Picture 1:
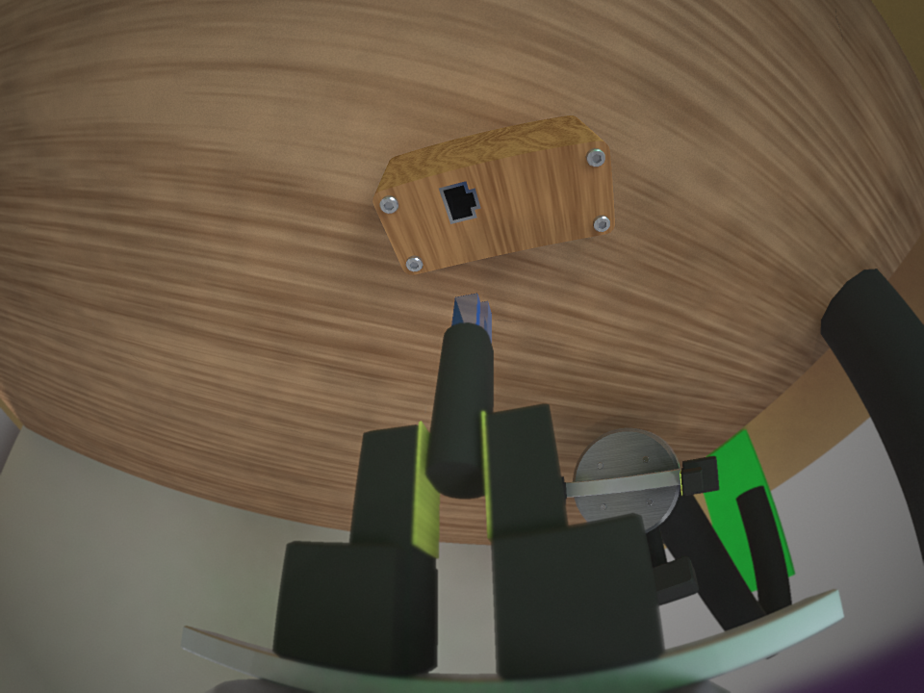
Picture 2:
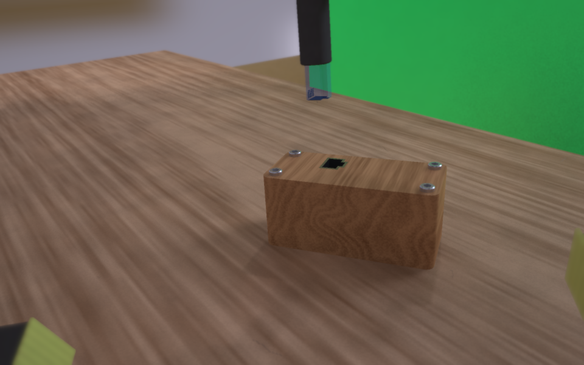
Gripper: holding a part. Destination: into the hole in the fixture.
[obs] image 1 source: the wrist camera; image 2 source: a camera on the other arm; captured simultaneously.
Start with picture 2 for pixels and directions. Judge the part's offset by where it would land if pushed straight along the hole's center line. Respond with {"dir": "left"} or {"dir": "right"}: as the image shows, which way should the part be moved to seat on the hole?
{"dir": "right"}

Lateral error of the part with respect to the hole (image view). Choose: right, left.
Left

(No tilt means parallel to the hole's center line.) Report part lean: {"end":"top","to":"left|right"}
{"end":"top","to":"left"}

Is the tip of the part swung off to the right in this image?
Yes.

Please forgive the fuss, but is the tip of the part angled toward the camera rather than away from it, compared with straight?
Yes

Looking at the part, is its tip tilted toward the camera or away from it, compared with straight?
toward

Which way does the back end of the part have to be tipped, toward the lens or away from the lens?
Toward the lens

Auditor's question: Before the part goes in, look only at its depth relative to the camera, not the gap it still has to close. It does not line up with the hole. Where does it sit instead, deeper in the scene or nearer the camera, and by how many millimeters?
Nearer the camera, 15.6 mm

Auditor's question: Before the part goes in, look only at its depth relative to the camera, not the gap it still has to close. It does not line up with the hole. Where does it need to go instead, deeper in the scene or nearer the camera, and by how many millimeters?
Deeper in the scene, 15.6 mm

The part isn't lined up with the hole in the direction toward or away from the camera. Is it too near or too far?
Too near
